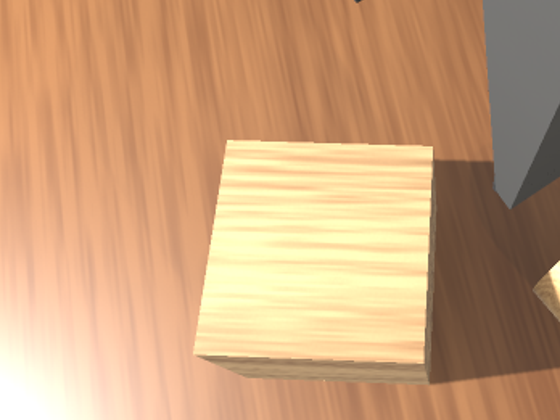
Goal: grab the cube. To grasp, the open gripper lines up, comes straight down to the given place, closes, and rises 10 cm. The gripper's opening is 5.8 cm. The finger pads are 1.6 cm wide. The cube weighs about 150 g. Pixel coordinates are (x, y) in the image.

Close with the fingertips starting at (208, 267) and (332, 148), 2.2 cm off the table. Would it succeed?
No
